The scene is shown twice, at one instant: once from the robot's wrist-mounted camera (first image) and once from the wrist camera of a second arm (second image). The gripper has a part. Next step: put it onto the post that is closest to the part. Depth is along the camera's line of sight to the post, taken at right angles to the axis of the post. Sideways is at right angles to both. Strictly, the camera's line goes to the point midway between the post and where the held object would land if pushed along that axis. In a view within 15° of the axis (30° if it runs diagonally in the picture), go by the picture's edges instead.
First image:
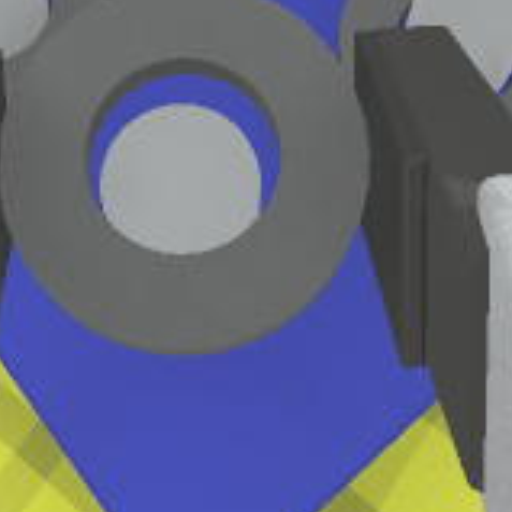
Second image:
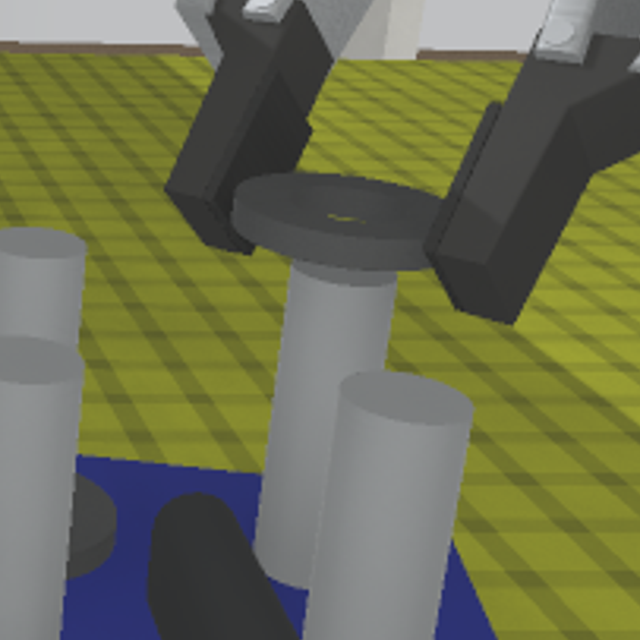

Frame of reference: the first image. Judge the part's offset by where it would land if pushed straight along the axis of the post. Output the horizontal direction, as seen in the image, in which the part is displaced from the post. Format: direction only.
right
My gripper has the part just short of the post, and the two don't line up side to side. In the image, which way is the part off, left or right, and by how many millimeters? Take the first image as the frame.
Right, 0.8 mm
